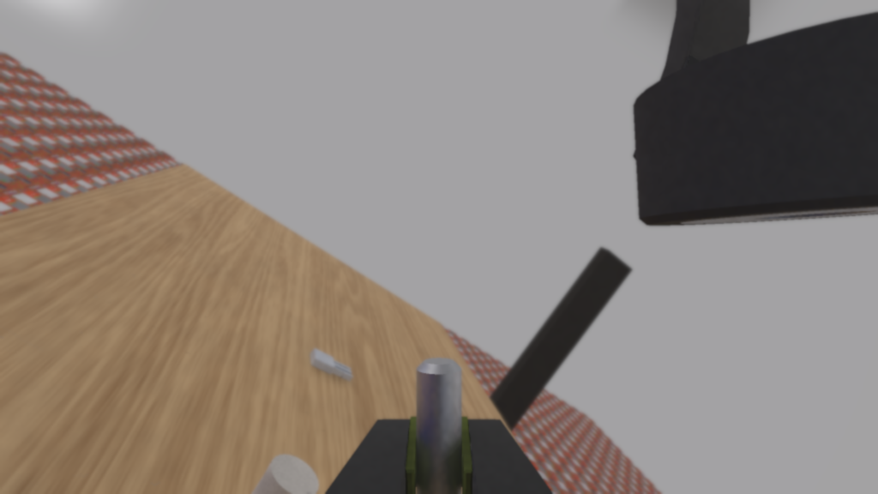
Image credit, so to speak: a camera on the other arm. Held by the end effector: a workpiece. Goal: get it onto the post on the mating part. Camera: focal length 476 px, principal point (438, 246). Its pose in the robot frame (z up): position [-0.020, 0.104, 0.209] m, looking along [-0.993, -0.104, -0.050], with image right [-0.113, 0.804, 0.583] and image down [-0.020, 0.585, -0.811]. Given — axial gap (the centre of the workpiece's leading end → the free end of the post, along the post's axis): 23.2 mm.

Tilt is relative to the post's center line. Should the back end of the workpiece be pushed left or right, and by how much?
Right, 2.4°

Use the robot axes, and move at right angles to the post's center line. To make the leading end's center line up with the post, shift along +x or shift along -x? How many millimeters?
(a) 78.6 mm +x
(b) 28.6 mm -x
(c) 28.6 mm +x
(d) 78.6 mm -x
b

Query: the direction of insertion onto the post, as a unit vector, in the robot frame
[0.00, 0.59, -0.81]

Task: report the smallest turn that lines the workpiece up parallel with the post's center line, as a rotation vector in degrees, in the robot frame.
[-3, -1, -1]

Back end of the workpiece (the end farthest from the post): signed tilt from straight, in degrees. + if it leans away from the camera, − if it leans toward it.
-1.5°

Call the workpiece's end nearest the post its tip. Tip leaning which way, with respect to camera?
Away from the camera.

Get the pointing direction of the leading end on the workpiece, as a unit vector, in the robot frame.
[-0.02, 0.62, -0.78]

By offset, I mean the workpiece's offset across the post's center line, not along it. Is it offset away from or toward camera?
Toward

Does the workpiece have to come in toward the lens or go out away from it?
out

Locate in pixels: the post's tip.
(438, 361)

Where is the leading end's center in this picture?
(811, 215)

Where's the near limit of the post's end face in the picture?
(434, 364)

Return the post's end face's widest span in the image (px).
30 px

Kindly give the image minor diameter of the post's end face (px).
7 px

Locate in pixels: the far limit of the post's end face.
(443, 357)

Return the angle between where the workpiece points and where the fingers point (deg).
26.1°

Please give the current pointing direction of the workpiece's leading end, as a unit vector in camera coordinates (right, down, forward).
[0.05, 1.00, -0.01]

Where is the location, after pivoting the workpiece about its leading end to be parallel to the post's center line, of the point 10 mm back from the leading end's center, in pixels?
(810, 124)

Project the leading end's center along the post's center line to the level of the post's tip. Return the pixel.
(815, 428)

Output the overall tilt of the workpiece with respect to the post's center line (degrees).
2.9°
